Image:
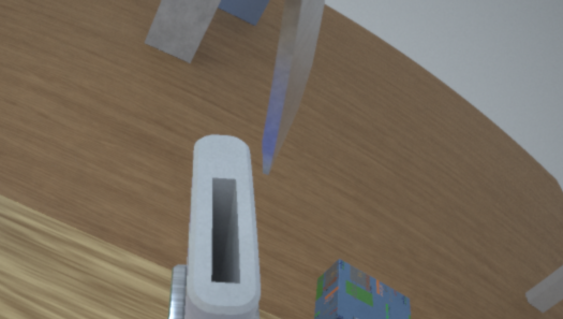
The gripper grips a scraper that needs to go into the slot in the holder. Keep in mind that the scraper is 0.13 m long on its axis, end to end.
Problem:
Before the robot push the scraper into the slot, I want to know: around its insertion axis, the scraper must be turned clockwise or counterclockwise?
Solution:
Counterclockwise
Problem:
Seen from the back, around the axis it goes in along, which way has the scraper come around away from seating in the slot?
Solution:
Clockwise
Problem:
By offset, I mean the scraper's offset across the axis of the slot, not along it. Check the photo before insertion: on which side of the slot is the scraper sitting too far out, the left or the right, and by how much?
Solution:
The right, 7.3 mm
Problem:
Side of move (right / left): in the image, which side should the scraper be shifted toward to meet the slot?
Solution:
Left
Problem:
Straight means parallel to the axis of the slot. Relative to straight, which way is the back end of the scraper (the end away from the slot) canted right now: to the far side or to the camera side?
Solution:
Camera side
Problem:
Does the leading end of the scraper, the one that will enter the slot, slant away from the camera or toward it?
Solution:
away
